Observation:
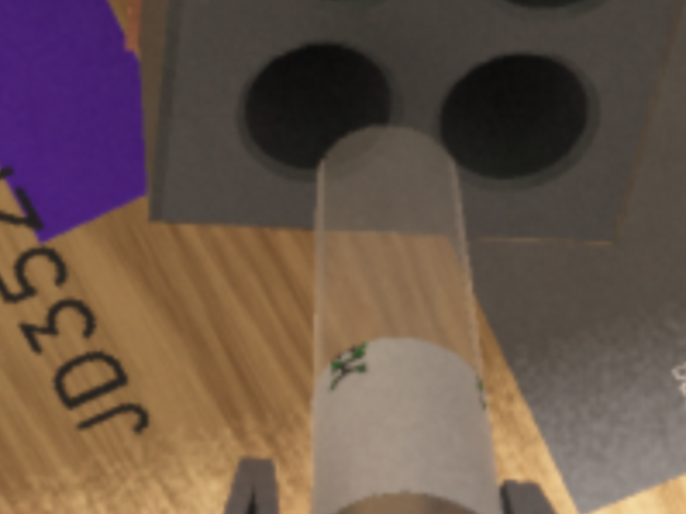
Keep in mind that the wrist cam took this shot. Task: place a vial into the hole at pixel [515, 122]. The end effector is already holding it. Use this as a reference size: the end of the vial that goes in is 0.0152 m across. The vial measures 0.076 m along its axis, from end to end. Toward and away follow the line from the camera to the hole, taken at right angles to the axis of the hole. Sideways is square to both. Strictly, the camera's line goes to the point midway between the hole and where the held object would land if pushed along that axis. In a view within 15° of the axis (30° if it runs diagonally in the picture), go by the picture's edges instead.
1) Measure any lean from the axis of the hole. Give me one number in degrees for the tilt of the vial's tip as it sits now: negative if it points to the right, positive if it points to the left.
-7°

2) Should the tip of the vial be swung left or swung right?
It should be swung left.

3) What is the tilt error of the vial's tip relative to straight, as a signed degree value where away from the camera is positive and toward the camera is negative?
+4°

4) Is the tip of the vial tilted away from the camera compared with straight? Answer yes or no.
yes

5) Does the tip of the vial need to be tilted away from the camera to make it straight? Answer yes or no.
no

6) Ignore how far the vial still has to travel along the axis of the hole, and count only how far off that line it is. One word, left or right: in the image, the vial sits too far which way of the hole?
left
